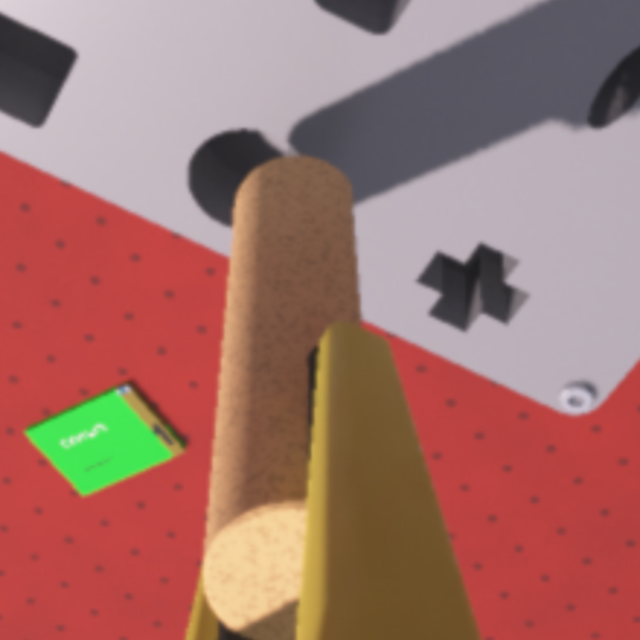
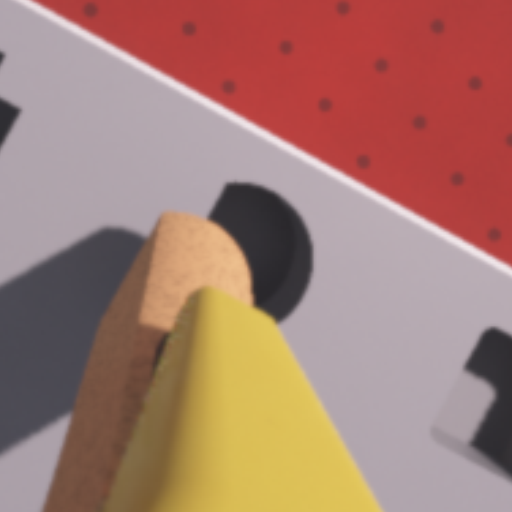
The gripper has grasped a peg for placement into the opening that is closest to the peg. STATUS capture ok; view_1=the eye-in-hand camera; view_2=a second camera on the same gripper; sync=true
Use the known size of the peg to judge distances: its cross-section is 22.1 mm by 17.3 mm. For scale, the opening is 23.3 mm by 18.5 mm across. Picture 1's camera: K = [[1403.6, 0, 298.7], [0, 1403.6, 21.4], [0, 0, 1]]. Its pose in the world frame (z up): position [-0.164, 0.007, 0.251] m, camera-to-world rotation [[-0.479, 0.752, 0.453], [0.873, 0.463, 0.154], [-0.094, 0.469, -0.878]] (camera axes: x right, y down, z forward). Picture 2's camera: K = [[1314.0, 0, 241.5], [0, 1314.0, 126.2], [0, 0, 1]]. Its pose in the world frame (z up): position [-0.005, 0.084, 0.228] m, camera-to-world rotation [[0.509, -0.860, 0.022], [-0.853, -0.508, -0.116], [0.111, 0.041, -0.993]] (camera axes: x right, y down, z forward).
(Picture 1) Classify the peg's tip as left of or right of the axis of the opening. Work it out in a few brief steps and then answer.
Tip at (296, 209), opening at (248, 181)
Gap along the axis ≈ 11.5 mm
Pushed straight in, it lands at (302, 173)
Its miss has a component of 52.1 px right
Scale that way ≈ 5.37 px/mm
Offset = 52.1 / 5.37 = 9.7 mm
Answer: right
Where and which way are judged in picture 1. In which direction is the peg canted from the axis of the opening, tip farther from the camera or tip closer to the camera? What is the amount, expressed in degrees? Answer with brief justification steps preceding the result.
Tip at (296, 209)
50 mm back along its center line: (296, 376)
If it were straight, that would be at (264, 408)
The difference has a component of 34.8 px closer to the camera
At about 5.16 px/mm, that's 34.8 / 5.16 = 6.7 mm
Its rear end leans asin(6.7 / 50) = 8° that way, so its tip points farther from the camera
Answer: 8 degrees farther
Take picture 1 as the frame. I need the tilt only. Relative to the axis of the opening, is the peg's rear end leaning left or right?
right
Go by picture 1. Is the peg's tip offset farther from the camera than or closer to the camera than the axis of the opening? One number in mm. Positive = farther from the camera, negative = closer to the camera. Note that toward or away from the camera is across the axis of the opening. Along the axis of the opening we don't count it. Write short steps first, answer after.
Tip at (296, 209), opening at (248, 181)
Gap along the axis ≈ 11.5 mm
Pushed straight in, it lands at (302, 173)
Its miss has a component of 18.3 px closer to the camera
Scale that way ≈ 4.43 px/mm
Offset = 18.3 / 4.43 = 4.1 mm
Answer: -4.1
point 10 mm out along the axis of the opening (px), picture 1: (241, 212)
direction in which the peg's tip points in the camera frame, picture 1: [0.00, -0.36, 0.93]
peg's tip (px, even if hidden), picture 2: (171, 288)
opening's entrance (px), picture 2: (236, 260)
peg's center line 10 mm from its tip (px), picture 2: (167, 309)
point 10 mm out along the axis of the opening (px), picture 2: (243, 270)
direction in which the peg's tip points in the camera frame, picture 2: [-0.01, -0.16, 0.99]
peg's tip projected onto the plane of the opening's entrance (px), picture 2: (166, 275)
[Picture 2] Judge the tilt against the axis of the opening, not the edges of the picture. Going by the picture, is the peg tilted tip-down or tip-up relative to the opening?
tip-up
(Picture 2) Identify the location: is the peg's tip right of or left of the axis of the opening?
left
